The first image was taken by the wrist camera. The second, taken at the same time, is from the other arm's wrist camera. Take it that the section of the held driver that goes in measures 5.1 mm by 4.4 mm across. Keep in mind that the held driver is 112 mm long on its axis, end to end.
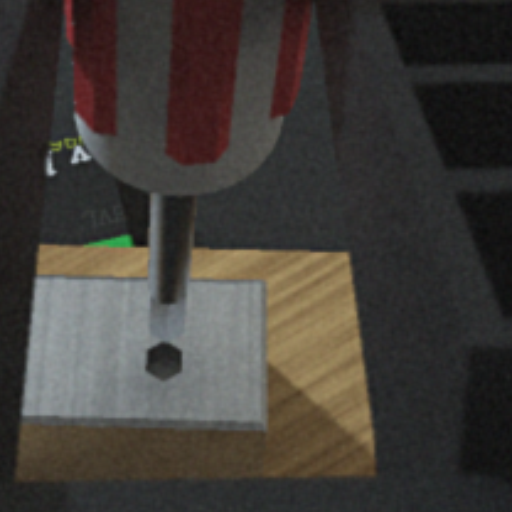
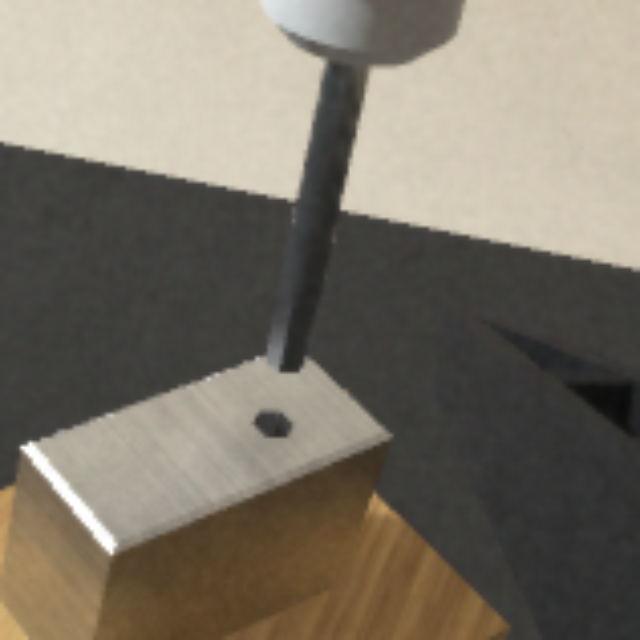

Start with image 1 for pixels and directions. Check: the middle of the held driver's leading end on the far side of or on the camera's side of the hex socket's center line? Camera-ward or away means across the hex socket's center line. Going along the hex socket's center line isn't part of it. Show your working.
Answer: Image 1: tip at [166, 325], hex socket at [164, 360]
Image 2: tip at [284, 363], hex socket at [273, 424]
Let g be the gap along the axis, d the offset away from image 1's camera, and s the offset to the right in image 1
s ≈ 0.6 mm
In image 1 it looks 4.2 mm out along the axis: 0.33 g + 0.95 d = 4.2
In image 2 it looks 7.6 mm out along the axis: 0.74 g + 0.37 d + 0.56 s = 7.6
Solving: g = 9.2 mm, d = 1.2 mm
Final answer: Far side
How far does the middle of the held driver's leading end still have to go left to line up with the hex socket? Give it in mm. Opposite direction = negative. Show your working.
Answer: Tip at [166, 325], hex socket at [164, 360]
Gap along the axis ≈ 9.1 mm
Pushed straight in, it lands at [167, 350]
Its miss has a component of 4.4 px right
Scale that way ≈ 7.71 px/mm
Offset = 4.4 / 7.71 = 0.6 mm
Final answer: 0.6
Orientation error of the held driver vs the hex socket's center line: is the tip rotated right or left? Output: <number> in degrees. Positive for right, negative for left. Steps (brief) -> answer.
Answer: Tip at [166, 325]
50 mm back along its center line: [180, 86]
If it were straight, that would be at [154, 137]
The difference has a component of 30.0 px right
At about 10.16 px/mm, that's 30.0 / 10.16 = 3.0 mm
Its upper end leans asin(3.0 / 50) = 3° that way, so its tip points left
Final answer: -3
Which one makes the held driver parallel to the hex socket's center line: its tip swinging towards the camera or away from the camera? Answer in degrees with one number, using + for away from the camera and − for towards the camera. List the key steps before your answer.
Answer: If it were straight, the held driver would be seen about 20° from end-on
It's seen about 27° from end-on
Its upper end leans 27 - 20 = 7° away from the camera, so its tip points towards the camera
Final answer: 7
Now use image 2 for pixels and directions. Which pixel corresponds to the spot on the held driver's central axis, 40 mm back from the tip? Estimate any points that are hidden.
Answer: [346, 69]
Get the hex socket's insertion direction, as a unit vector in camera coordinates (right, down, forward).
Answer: [-0.07, 0.76, 0.65]
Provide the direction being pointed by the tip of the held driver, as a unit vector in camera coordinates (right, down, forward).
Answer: [-0.05, 0.83, 0.55]
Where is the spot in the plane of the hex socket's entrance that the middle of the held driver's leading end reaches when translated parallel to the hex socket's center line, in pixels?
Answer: [269, 416]
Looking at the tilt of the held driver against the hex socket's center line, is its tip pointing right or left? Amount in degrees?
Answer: Right, 3°
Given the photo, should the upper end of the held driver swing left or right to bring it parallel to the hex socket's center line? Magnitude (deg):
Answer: Right, 3°
